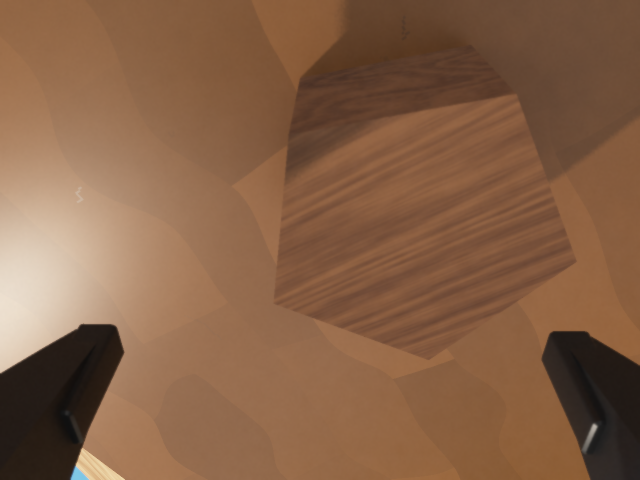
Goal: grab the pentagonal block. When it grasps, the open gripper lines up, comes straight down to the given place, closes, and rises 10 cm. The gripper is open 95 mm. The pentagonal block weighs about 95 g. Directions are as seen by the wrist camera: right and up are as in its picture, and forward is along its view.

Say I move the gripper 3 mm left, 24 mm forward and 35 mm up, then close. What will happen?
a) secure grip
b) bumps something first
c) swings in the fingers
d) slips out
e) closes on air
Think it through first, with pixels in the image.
Open fingertips: [145, 194] and [496, 197]
Their height above the table: 22 mm
Way in: a finger hits the pentagonal block at [518, 253].
Answer: b

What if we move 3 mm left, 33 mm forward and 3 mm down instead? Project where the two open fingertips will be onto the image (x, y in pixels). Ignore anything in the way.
[154, 328] and [484, 333]
